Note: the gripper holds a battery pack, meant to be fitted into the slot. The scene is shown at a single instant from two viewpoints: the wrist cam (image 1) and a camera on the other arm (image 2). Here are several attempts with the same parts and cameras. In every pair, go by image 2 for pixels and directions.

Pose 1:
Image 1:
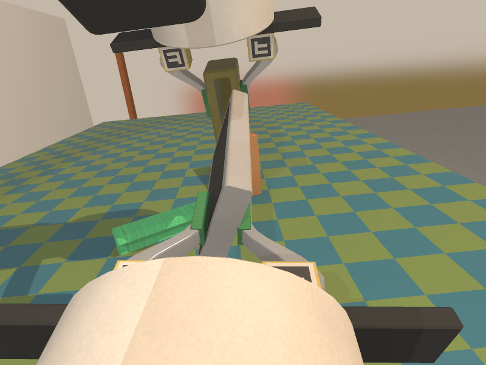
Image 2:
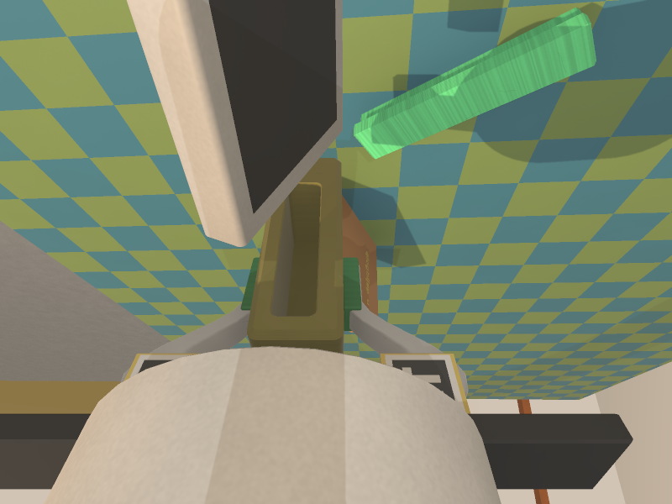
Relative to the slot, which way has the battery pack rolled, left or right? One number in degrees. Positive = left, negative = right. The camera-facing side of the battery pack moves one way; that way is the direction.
24.1

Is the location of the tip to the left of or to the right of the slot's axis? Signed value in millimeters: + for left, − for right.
2.4

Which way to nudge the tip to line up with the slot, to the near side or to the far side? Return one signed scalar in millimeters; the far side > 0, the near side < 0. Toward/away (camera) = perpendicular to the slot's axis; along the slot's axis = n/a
-0.7

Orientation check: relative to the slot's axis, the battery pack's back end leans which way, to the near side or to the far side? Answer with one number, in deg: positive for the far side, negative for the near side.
0.4
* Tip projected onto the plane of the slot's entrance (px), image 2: [290, 237]
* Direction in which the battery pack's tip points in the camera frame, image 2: [0.01, 0.69, 0.72]

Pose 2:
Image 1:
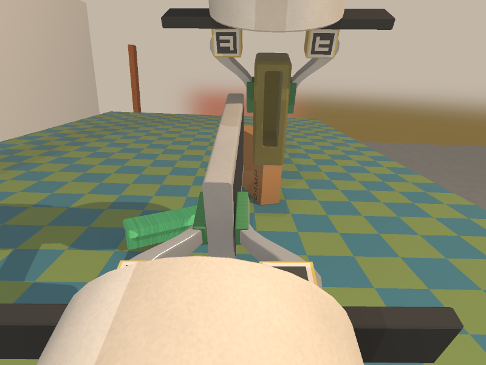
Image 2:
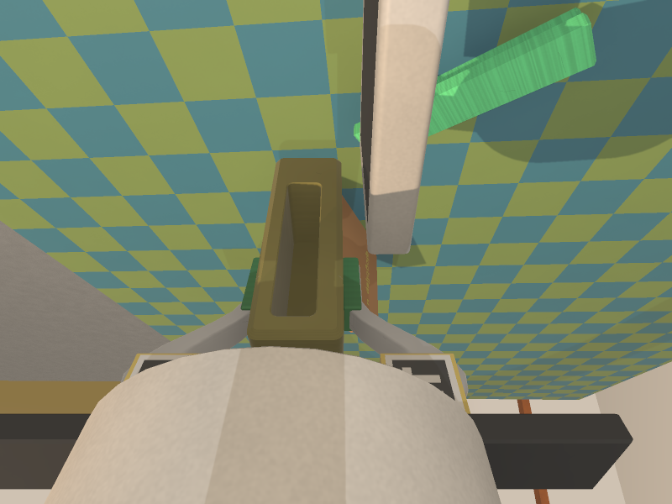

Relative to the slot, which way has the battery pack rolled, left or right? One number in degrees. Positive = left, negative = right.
0.0

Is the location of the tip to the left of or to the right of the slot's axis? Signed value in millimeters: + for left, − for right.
-22.6

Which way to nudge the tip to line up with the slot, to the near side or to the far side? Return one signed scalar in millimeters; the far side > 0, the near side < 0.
-11.0

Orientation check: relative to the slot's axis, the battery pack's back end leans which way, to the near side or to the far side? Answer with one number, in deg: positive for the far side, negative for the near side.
0.4
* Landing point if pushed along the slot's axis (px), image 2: [378, 213]
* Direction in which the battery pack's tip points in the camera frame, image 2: [0.02, 0.69, 0.72]

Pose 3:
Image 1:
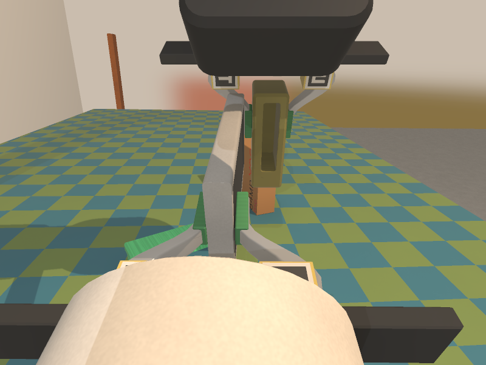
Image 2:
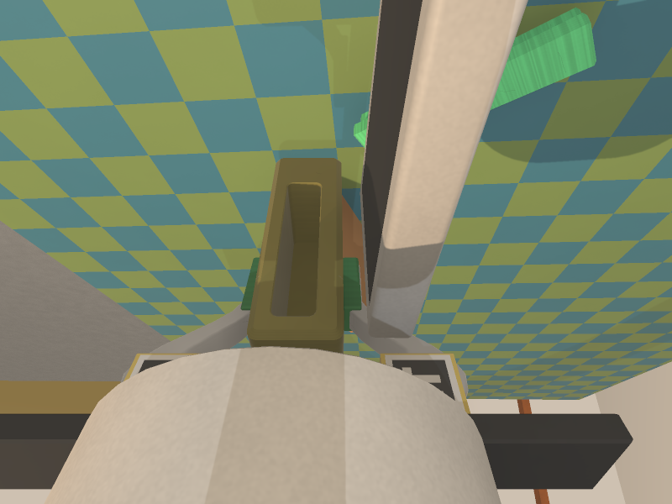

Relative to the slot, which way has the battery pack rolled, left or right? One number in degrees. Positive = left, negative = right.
0.0

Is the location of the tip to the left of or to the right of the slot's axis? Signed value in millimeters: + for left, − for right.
-22.5

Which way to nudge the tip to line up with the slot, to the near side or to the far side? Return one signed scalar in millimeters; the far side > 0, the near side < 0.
6.5

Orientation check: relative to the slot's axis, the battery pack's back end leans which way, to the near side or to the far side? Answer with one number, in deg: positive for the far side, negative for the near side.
-2.1
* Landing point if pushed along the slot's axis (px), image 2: [382, 257]
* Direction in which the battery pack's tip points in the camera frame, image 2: [-0.04, 0.66, 0.75]

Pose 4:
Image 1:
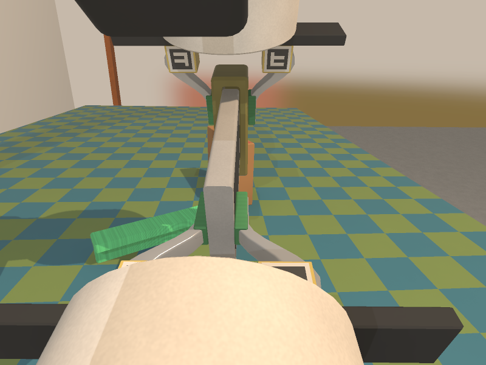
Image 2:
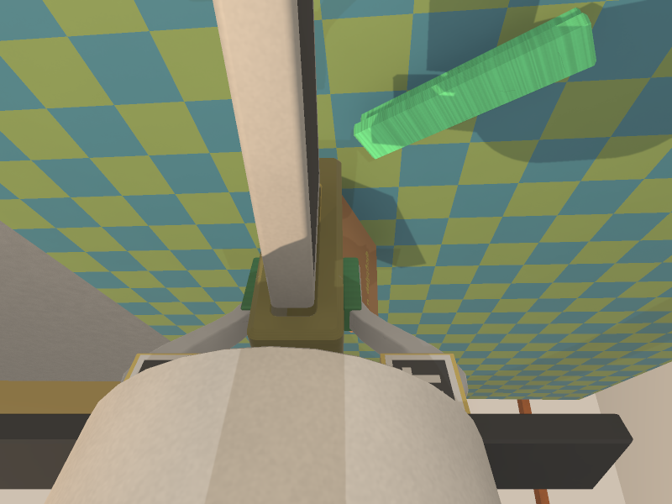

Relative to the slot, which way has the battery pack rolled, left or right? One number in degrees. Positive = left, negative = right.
0.0

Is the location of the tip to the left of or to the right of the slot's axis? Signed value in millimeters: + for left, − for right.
0.0

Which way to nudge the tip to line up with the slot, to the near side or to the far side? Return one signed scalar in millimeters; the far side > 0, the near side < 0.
0.0

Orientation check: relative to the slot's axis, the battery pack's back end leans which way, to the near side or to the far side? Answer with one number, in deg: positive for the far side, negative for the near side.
0.0
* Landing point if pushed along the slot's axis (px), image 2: [299, 239]
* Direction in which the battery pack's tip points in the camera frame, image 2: [0.00, 0.69, 0.73]

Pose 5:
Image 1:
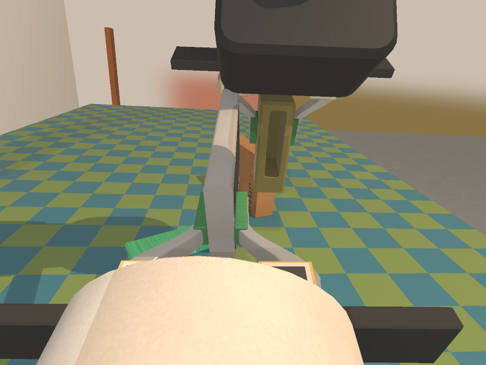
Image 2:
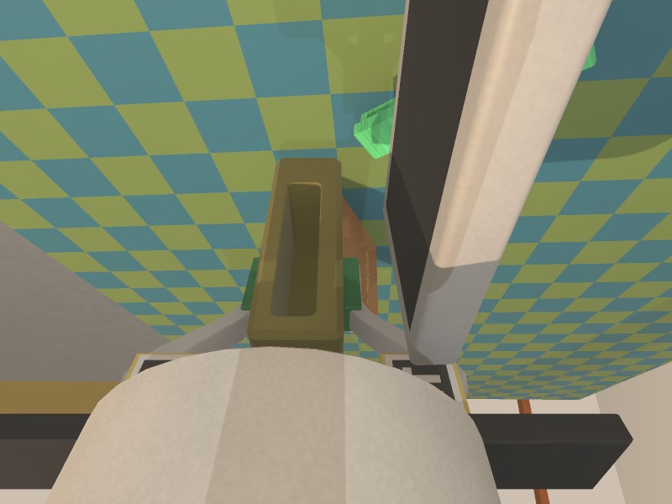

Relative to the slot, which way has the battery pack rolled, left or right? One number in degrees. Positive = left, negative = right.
-2.2

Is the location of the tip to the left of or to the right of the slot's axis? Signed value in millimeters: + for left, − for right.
-30.5

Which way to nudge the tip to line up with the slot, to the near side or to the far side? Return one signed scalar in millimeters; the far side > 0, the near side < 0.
12.2

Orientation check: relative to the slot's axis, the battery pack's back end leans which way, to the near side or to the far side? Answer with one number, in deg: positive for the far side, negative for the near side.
0.0
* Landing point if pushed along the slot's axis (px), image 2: [413, 278]
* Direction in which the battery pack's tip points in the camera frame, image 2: [0.00, 0.69, 0.73]
